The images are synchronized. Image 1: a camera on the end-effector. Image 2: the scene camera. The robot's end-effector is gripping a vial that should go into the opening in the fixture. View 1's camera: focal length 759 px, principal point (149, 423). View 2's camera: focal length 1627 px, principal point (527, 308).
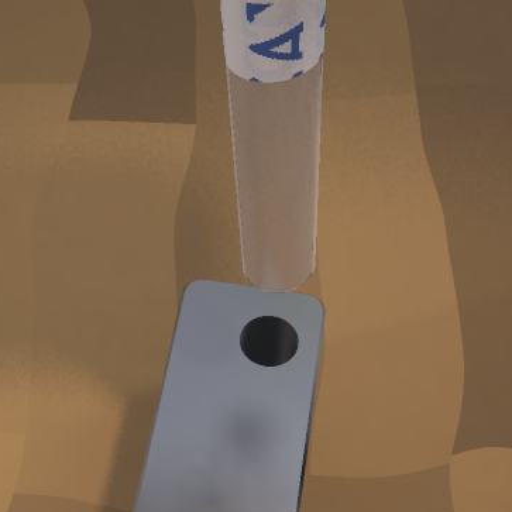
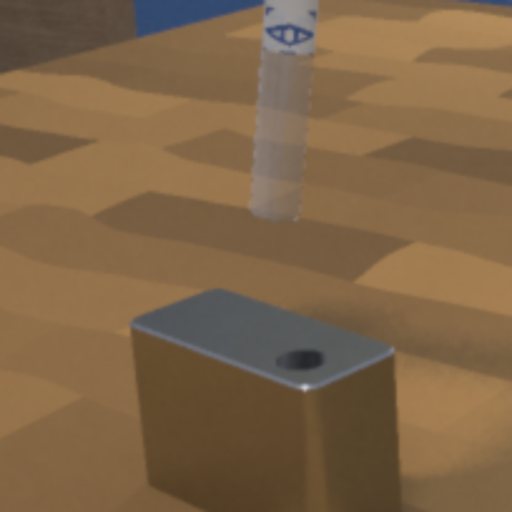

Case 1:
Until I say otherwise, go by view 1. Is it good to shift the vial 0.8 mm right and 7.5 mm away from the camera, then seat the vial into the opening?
Not yet. Tilt the vial's tail end 8° right and 4° toward the camera, pivoting on its tip. Then make that move, and push it straight in.
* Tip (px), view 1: (278, 267)
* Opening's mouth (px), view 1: (269, 340)
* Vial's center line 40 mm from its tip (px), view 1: (274, 75)
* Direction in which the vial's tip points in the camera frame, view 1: [0.16, 0.49, 0.85]
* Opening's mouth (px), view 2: (301, 360)
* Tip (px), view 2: (274, 216)
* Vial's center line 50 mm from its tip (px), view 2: (290, 24)
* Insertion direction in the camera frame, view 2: [0.01, 0.93, 0.37]
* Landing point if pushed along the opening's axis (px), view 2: (284, 352)
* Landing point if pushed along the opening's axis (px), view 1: (260, 367)
